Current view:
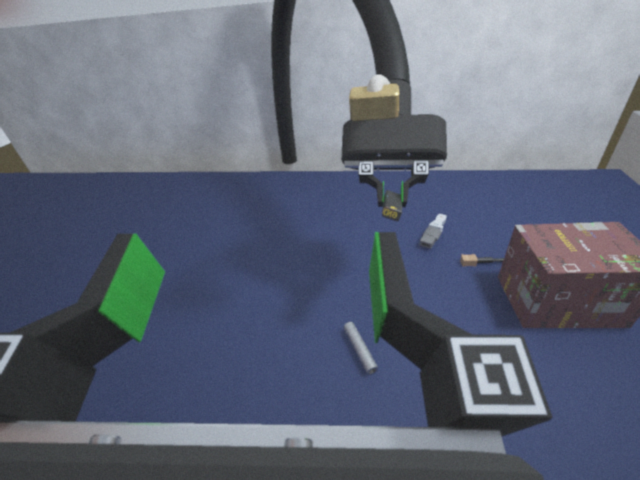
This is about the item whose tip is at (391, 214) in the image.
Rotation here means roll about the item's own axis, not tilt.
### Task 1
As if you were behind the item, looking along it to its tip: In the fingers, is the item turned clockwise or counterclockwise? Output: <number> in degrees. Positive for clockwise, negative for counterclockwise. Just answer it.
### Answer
-18.3
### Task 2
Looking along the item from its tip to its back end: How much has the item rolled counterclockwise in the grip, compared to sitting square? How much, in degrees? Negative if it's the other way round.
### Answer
-18.3
